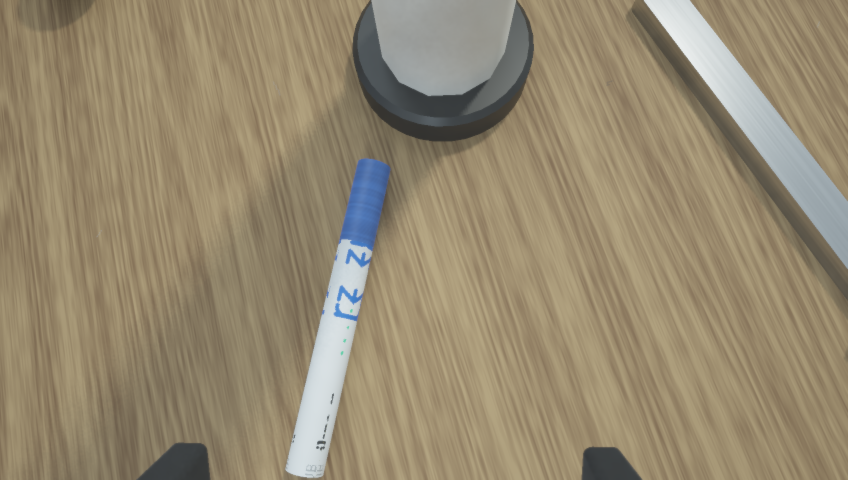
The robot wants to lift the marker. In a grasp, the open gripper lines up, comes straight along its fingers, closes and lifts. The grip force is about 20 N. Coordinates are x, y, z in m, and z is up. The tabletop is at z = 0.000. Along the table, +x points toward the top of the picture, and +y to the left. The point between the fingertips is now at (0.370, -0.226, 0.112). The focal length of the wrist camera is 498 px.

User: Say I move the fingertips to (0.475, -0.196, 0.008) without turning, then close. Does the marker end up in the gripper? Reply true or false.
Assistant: true
